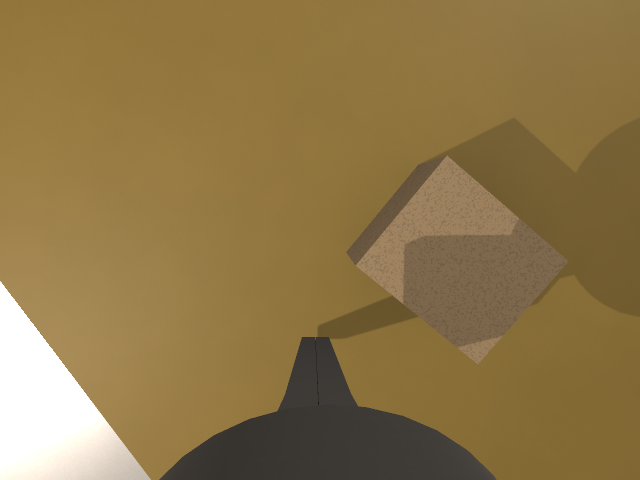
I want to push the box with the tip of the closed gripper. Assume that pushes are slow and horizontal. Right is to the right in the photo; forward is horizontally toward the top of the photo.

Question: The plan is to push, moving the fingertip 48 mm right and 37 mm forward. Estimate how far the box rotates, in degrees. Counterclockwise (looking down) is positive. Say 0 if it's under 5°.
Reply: 0

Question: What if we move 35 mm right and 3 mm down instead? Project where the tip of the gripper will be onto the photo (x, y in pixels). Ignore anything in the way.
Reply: [388, 338]
